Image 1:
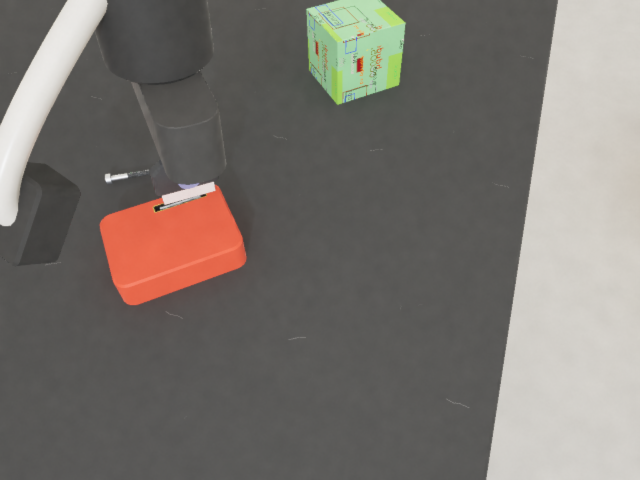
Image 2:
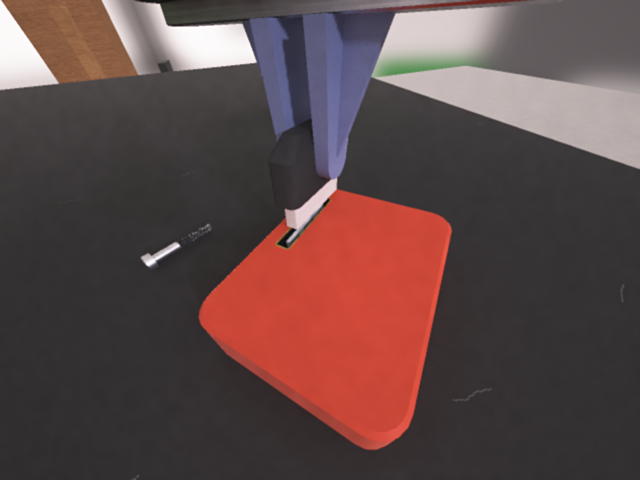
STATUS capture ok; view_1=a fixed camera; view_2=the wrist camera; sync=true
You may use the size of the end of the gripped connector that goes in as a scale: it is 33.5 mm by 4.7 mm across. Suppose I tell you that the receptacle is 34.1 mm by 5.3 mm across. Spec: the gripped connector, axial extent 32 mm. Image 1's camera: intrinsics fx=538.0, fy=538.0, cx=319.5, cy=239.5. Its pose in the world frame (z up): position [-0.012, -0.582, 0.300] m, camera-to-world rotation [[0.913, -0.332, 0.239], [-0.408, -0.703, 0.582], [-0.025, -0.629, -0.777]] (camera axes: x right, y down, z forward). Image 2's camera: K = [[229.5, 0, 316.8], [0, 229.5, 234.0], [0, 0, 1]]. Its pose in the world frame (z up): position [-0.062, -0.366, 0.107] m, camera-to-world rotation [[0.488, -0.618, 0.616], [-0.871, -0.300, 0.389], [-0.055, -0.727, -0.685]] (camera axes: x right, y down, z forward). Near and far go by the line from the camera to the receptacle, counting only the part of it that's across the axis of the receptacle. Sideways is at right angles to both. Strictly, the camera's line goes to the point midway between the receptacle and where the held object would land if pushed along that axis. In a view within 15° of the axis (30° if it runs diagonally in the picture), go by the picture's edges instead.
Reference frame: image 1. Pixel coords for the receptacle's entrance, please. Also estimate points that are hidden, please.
(180, 201)

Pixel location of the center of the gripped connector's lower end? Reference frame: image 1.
(189, 195)

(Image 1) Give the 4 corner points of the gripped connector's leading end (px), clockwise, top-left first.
(162, 200), (213, 186), (215, 190), (164, 205)

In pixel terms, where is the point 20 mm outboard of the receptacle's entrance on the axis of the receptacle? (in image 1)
(172, 179)

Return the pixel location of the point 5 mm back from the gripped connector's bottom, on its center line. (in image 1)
(188, 189)

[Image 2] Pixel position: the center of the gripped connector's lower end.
(314, 205)

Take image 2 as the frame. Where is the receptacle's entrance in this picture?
(306, 219)

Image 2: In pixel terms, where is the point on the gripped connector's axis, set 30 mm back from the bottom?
(311, 131)

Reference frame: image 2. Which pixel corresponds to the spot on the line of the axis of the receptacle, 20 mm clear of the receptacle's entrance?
(301, 175)

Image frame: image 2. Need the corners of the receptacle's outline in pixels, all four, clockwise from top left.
(320, 196), (330, 199), (288, 249), (276, 244)

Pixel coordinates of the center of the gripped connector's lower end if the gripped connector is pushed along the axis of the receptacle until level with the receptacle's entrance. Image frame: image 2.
(314, 210)

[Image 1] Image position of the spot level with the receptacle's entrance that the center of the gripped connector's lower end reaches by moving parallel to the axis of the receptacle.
(190, 198)

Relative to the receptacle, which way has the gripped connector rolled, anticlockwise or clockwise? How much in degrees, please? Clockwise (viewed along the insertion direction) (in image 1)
0 degrees

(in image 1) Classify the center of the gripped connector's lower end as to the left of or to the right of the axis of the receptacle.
Right

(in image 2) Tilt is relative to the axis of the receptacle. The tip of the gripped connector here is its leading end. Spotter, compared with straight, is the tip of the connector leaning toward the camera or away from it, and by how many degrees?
Toward the camera, 3°

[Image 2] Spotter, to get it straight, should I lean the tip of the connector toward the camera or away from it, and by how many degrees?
Away from the camera, 3°
